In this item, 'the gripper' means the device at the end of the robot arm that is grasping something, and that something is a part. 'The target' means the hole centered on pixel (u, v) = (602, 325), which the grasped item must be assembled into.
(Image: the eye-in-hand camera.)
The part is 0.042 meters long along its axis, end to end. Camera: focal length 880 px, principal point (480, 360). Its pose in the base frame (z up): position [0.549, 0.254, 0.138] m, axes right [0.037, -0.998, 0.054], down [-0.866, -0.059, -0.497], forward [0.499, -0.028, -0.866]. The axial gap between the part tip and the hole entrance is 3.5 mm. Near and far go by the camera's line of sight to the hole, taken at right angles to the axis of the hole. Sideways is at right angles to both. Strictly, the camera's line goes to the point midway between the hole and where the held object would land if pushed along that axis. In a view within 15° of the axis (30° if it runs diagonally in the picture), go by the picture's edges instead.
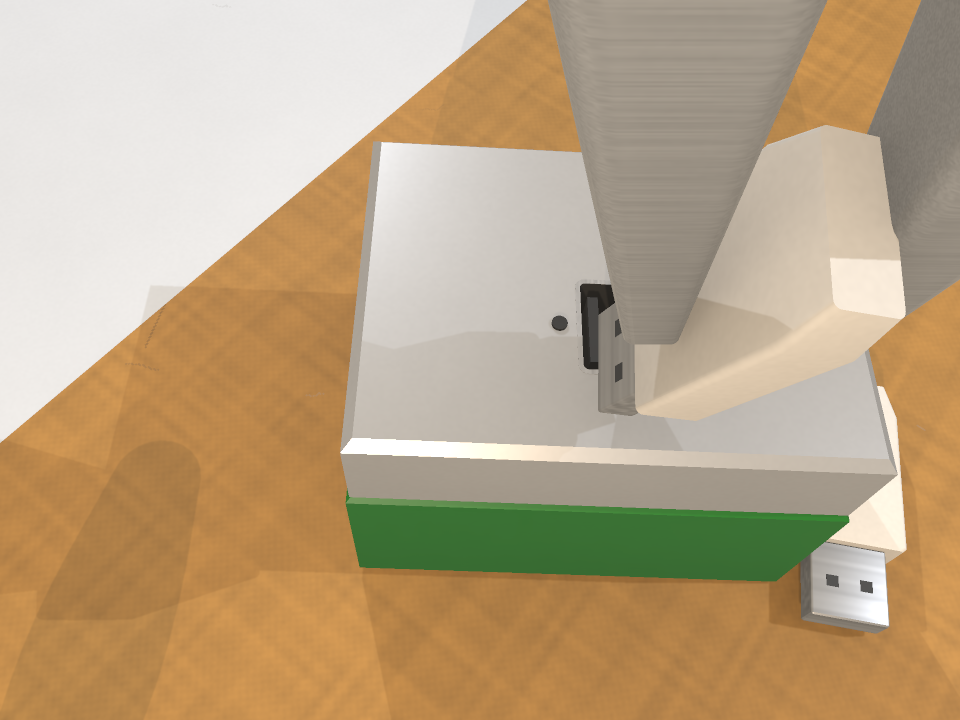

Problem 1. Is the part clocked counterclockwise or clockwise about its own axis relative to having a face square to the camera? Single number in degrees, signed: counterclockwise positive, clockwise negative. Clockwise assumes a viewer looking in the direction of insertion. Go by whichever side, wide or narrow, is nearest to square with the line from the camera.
-34.4
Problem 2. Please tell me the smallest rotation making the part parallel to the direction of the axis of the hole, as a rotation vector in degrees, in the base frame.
[-15, 13, 0]
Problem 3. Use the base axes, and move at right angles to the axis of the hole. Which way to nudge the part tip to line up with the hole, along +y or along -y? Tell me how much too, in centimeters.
+y, 0.06 cm
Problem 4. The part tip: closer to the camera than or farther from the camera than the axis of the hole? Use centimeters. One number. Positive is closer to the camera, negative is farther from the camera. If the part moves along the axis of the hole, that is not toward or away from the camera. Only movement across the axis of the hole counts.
+0.70
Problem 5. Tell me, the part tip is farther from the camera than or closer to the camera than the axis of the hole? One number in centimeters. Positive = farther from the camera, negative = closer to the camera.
-0.70
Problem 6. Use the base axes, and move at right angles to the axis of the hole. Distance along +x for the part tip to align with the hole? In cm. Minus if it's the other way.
+0.76
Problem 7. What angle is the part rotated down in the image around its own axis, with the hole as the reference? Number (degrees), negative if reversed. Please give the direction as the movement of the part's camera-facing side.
+1.0
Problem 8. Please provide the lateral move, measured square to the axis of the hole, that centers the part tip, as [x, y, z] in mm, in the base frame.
[7.6, 0.6, 0.0]
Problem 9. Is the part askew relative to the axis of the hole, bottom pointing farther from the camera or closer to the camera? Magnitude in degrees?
Farther, 7.9°
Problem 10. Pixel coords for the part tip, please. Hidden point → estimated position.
(614, 364)
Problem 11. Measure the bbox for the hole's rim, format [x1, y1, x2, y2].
[579, 283, 626, 371]
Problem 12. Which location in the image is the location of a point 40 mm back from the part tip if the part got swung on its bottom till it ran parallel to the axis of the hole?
(710, 113)
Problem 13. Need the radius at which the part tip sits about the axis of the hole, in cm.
0.76 cm
